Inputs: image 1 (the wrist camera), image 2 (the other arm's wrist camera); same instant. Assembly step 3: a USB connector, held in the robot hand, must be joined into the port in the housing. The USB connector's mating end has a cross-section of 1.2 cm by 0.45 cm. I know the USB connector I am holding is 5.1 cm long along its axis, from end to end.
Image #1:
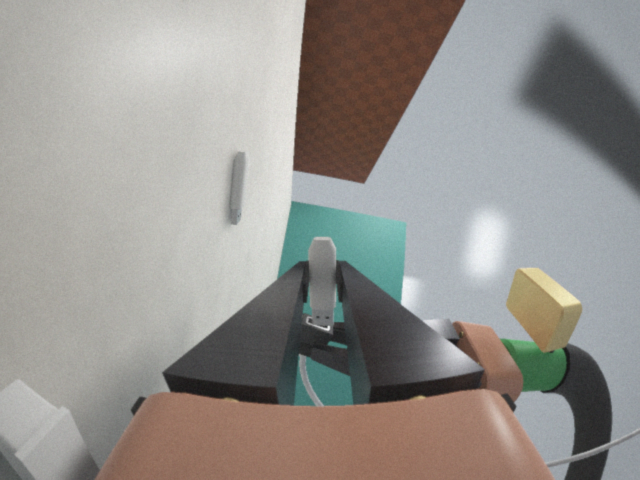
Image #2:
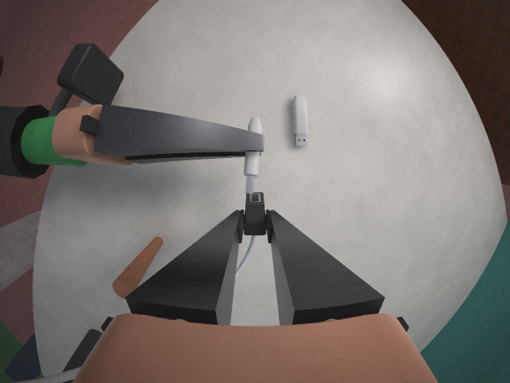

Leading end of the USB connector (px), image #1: [323, 323]
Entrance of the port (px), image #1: [318, 323]
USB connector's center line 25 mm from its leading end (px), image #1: [322, 285]
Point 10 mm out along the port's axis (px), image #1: [324, 311]
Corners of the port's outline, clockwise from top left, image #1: [308, 317], [328, 324], [327, 329], [307, 322]
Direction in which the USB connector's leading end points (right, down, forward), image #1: [0.01, 0.97, 0.26]
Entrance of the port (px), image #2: [254, 197]
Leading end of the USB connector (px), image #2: [249, 193]
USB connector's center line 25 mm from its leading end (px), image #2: [252, 156]
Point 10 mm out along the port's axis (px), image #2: [254, 183]
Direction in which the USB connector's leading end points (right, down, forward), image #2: [-0.08, 1.00, 0.00]
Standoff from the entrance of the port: 3.7 mm
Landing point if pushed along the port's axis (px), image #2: [249, 198]
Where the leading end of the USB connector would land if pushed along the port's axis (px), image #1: [320, 328]

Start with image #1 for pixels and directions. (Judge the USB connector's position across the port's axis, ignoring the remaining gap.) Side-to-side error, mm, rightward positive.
2.7 mm

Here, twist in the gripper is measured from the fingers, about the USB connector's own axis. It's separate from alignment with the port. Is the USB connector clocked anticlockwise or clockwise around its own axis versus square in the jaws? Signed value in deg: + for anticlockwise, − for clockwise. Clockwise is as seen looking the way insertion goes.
-6

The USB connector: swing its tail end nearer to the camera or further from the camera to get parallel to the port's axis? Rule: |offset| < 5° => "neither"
neither

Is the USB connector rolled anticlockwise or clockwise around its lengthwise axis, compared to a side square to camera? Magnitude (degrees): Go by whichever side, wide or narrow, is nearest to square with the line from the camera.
6° clockwise

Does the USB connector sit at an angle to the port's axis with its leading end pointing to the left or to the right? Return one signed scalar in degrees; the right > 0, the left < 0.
22

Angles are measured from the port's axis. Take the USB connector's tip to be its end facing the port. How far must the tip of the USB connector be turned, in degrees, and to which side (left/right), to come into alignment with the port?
22 degrees, left

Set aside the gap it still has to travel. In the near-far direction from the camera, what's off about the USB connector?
It's too near the camera.

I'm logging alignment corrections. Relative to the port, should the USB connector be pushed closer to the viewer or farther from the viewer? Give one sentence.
It should be pushed farther from the viewer.

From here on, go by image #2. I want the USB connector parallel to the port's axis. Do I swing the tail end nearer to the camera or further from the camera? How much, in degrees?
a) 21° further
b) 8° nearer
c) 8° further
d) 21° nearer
d

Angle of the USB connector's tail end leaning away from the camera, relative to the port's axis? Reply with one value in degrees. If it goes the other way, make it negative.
21
